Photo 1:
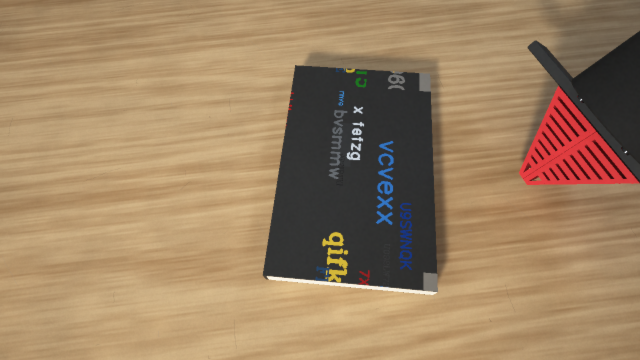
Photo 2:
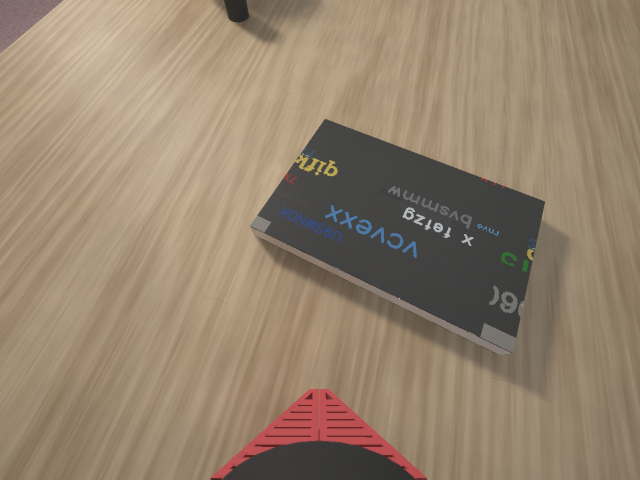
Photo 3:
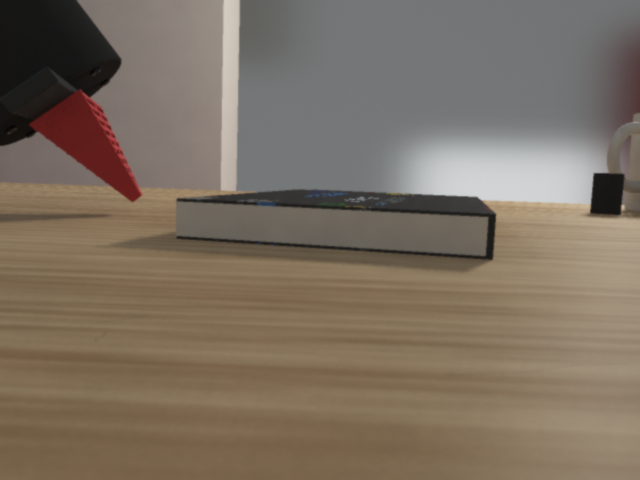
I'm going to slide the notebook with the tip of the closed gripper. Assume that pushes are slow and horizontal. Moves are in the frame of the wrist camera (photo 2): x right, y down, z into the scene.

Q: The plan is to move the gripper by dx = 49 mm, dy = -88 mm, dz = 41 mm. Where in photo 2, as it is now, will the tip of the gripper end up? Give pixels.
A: (398, 216)

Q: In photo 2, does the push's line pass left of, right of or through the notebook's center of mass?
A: Through it

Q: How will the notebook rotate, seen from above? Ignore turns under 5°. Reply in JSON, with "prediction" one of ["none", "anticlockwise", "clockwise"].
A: {"prediction": "none"}
